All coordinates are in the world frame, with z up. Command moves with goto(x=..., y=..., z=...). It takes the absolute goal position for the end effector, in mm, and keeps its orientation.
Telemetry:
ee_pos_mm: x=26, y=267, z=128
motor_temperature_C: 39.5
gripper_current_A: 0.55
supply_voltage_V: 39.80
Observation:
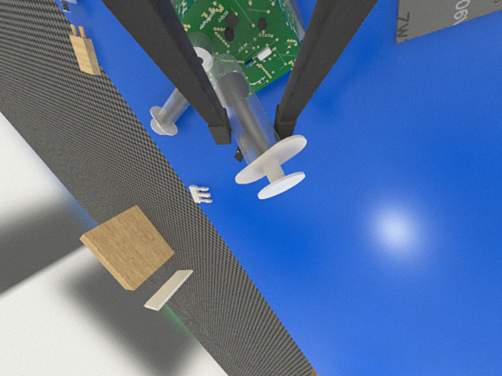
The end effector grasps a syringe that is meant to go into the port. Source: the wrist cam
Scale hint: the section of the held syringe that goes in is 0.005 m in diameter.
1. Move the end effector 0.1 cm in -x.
goto(x=25, y=267, z=128)

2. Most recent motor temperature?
39.5 C
